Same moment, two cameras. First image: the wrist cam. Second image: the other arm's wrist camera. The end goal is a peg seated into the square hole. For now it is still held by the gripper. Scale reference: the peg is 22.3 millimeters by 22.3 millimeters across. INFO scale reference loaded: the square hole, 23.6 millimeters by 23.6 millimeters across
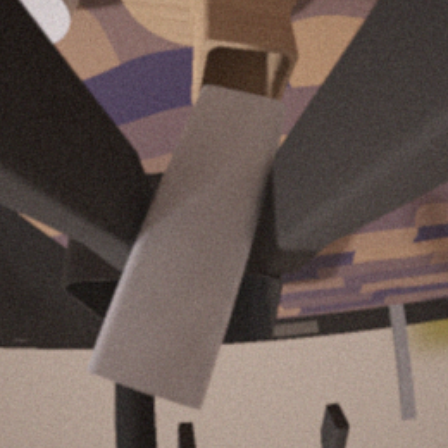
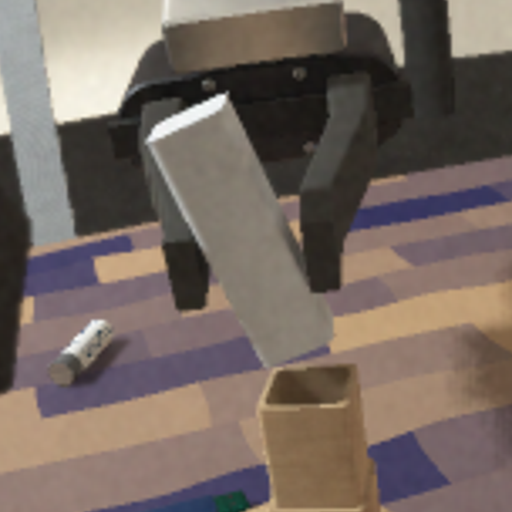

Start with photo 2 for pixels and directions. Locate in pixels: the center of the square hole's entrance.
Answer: (308, 386)

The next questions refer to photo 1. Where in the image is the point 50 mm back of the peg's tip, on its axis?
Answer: (180, 295)

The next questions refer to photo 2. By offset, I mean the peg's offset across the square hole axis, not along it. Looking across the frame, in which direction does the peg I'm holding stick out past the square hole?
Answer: To the left.

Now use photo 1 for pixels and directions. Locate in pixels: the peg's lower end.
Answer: (241, 120)

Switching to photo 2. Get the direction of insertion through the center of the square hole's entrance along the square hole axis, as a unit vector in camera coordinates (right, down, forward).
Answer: [0.08, 0.92, 0.39]

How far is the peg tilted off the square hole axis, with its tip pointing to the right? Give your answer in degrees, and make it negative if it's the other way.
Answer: 18

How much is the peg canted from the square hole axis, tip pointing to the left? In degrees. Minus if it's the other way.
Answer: -18

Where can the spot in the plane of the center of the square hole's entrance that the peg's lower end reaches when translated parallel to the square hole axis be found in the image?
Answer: (305, 386)

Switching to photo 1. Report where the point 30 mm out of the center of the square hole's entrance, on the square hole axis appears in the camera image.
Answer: (248, 164)

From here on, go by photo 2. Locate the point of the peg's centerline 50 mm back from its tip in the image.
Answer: (222, 188)

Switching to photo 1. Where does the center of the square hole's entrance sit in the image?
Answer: (242, 79)

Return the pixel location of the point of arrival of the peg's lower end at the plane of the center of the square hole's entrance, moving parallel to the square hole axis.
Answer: (239, 79)

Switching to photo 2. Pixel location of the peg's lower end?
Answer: (298, 338)

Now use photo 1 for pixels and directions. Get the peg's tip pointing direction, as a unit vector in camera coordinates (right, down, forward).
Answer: [0.28, -0.86, 0.41]

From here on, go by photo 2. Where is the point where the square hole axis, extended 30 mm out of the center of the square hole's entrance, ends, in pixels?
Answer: (295, 293)

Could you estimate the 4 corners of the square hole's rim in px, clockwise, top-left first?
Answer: (277, 368), (352, 366), (342, 404), (262, 406)

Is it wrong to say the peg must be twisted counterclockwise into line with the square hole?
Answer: Yes

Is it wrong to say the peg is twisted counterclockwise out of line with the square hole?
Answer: No

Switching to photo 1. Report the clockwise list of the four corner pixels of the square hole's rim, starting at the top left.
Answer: (208, 44), (293, 56), (271, 110), (197, 102)
